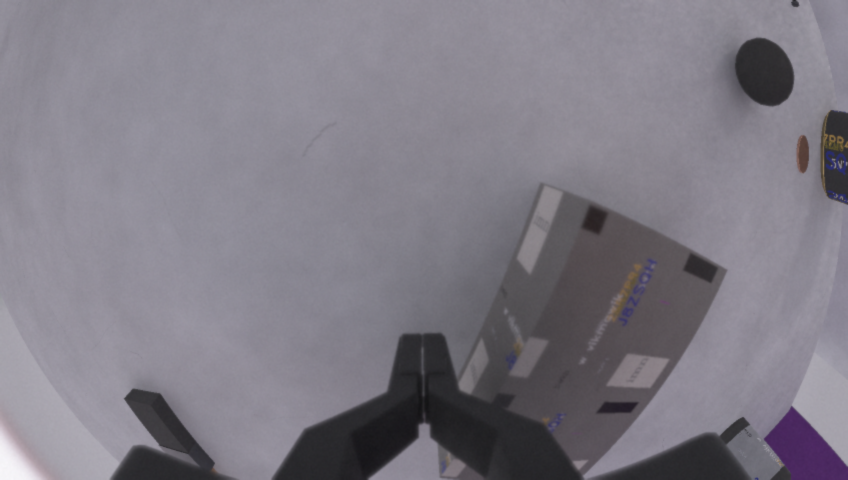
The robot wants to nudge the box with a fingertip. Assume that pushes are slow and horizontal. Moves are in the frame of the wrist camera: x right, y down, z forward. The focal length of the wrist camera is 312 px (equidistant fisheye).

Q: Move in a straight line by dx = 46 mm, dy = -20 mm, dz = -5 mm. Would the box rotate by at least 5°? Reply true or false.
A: true

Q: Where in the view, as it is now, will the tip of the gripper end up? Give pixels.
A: (563, 302)

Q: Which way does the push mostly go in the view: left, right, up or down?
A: right

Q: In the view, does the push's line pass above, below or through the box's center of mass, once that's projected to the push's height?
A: Above it

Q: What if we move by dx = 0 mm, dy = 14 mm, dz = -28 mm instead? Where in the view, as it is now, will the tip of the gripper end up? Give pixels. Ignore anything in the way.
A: (422, 444)

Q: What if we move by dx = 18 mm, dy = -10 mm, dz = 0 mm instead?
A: (476, 330)

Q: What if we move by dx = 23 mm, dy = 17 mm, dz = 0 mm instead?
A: (487, 402)

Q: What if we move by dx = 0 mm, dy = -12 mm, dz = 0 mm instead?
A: (421, 327)

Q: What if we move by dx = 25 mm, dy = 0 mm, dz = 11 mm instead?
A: (490, 348)
